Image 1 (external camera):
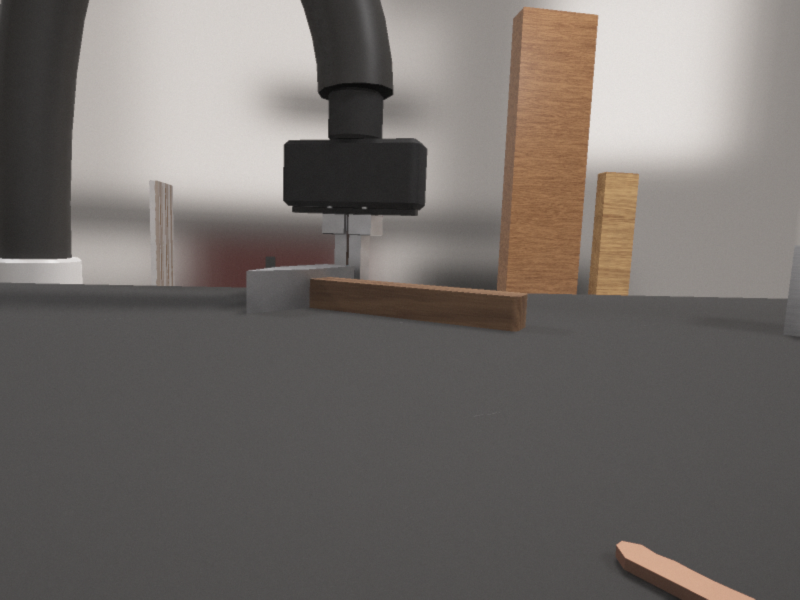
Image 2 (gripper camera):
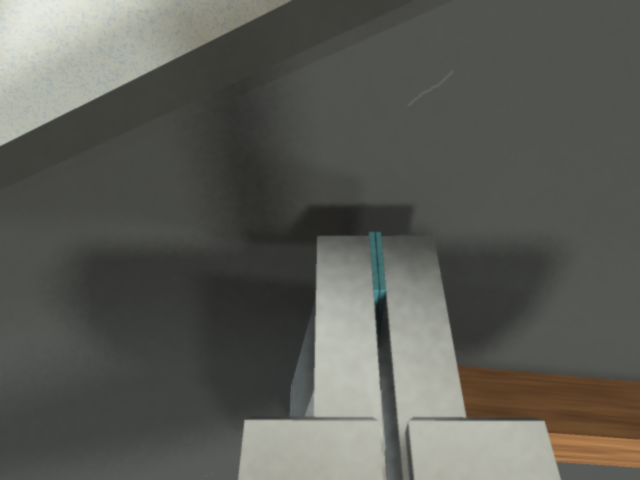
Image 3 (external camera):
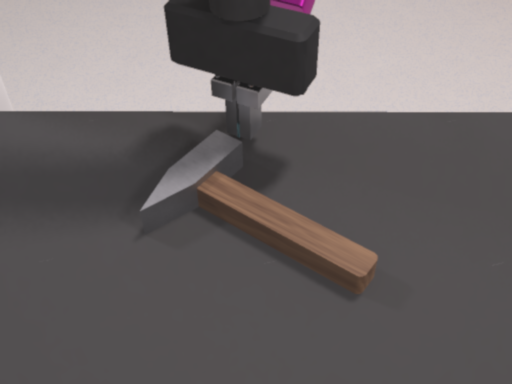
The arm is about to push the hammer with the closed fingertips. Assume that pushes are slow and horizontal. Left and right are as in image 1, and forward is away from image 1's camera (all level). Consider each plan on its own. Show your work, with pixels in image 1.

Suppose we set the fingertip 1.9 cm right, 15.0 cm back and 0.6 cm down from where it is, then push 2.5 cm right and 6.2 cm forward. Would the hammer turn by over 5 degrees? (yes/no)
Center of mass: (315, 286)
Path: (359, 310) to (396, 300)
Looking along the push, its line passes 6.6 cm right of the center of mass.
Pushing on the right turns it counterclockwise.
Answer: yes

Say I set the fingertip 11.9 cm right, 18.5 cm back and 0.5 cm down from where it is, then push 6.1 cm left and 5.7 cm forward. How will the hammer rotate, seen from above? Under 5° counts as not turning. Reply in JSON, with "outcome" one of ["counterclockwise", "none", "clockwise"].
Center of mass: (315, 286)
Path: (516, 322) to (414, 306)
Looking along the push, its line passes 1.8 cm right of the center of mass.
Pushing on the right turns it counterclockwise.
Answer: {"outcome": "counterclockwise"}
